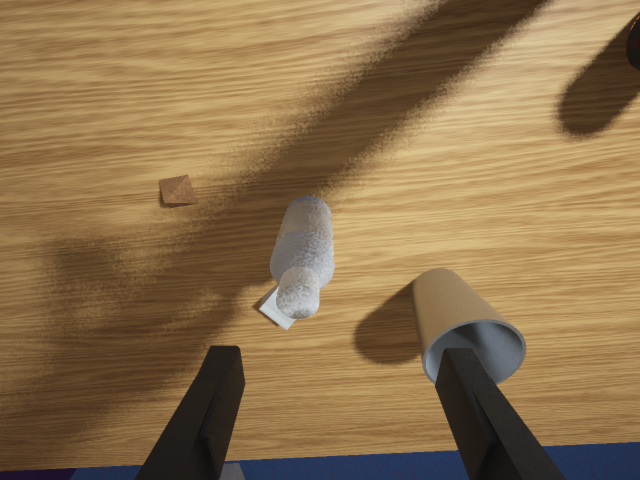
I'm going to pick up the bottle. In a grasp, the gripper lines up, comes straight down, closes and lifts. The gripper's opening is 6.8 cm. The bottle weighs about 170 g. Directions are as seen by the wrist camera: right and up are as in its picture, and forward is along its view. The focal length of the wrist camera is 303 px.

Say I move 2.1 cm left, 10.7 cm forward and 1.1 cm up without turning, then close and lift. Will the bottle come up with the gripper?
Yes.

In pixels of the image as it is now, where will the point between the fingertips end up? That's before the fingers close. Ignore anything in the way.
(299, 287)

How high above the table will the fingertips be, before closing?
12.6 cm
